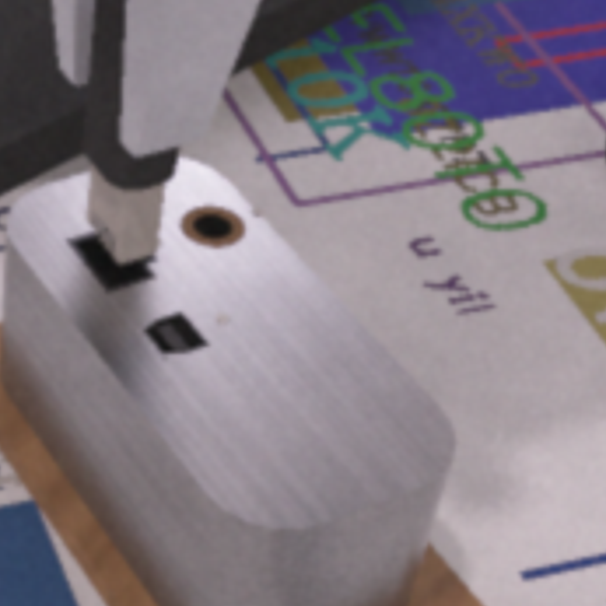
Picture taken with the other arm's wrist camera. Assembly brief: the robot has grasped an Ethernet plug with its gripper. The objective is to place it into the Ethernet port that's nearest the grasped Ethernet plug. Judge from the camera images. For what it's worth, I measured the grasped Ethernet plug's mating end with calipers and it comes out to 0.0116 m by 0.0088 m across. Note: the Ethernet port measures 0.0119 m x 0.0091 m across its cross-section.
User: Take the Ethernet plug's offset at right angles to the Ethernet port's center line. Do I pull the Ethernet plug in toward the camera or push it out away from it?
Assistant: Pull it in toward the camera, 2.9 mm.

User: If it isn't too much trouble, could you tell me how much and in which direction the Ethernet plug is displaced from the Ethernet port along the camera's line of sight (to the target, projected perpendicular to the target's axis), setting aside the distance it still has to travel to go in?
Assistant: 2.9 mm away from the camera

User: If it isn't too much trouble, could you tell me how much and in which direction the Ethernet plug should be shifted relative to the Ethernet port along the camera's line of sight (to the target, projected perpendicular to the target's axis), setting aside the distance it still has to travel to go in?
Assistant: 2.9 mm toward the camera

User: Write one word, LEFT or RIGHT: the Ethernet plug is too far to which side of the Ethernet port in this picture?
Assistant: RIGHT
